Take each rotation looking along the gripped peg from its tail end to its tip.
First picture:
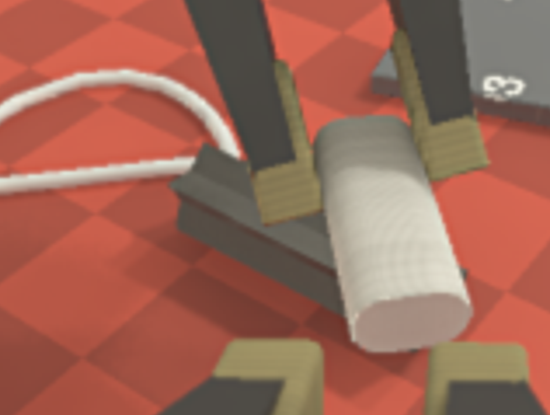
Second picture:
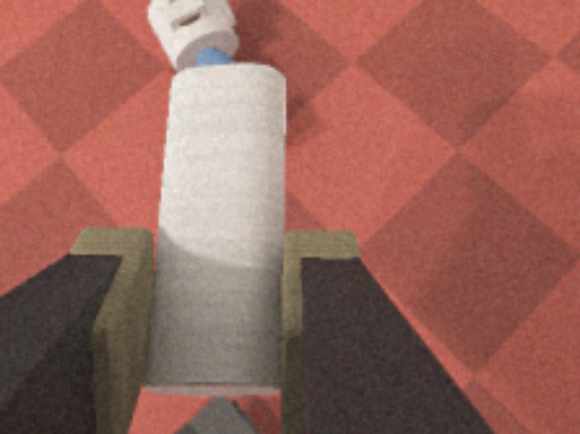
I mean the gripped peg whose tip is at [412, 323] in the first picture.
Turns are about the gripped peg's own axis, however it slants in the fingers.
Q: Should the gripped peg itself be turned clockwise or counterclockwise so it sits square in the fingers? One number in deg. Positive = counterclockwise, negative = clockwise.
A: -12

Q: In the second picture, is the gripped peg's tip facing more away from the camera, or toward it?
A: away

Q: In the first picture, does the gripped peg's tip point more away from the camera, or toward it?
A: toward

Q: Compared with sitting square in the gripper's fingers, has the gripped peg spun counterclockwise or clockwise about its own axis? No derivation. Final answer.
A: counterclockwise
